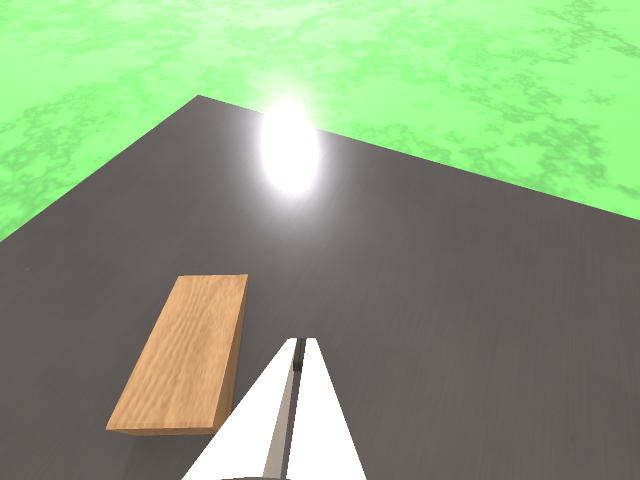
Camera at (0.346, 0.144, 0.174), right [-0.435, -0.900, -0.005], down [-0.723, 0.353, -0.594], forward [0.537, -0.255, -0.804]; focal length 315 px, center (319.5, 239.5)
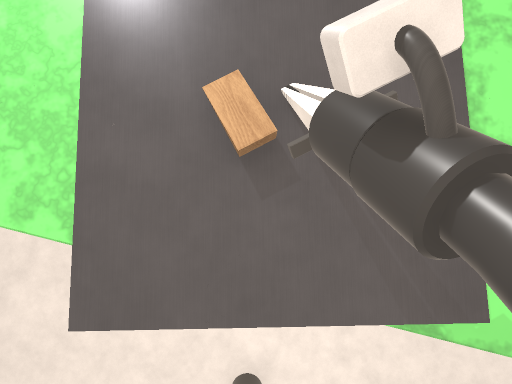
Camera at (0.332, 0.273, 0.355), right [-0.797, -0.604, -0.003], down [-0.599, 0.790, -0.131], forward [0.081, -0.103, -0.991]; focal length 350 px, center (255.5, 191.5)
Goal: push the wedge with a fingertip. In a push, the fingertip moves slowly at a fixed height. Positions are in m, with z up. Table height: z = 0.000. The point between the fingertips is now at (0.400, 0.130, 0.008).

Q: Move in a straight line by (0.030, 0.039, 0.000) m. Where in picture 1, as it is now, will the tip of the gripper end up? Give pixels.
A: (215, 323)

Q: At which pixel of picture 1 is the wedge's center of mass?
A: (190, 361)

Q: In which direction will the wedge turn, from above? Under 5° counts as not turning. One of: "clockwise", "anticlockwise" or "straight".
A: anticlockwise

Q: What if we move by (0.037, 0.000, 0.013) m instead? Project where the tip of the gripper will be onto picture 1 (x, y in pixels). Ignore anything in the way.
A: (274, 275)

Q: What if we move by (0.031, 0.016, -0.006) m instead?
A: (256, 309)
